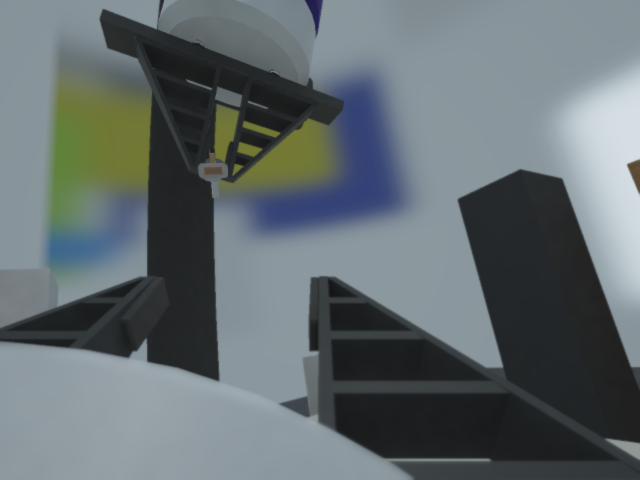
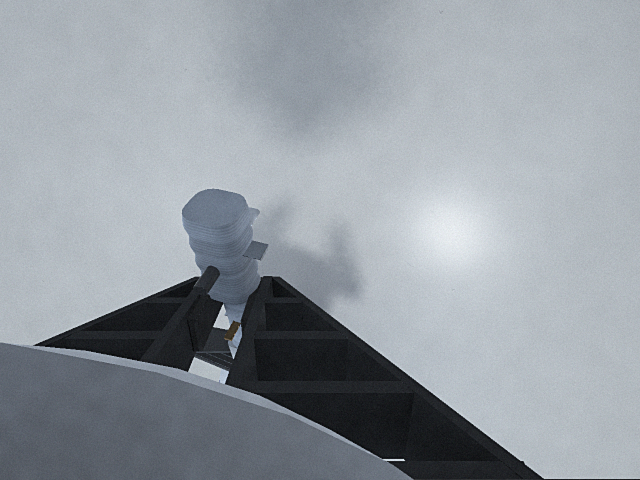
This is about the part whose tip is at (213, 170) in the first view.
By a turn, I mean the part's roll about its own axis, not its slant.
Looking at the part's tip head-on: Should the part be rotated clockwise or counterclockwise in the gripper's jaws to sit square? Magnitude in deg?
Clockwise, 16.8°
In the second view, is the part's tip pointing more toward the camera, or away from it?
Away
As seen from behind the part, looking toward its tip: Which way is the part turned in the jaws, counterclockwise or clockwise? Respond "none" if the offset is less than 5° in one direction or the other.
Clockwise
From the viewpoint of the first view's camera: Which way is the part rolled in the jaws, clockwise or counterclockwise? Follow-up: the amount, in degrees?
Counterclockwise, 16.8°
